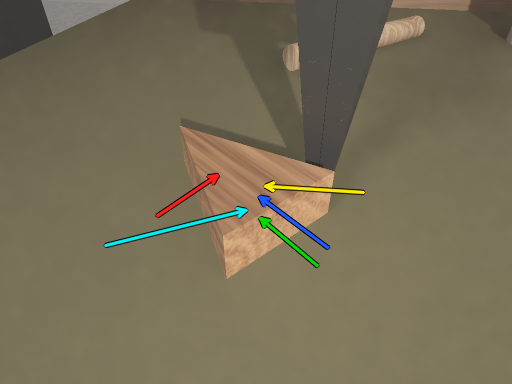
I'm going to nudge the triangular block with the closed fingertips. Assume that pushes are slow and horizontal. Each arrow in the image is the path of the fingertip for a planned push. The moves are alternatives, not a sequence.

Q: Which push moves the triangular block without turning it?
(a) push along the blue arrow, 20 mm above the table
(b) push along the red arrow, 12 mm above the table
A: (a)
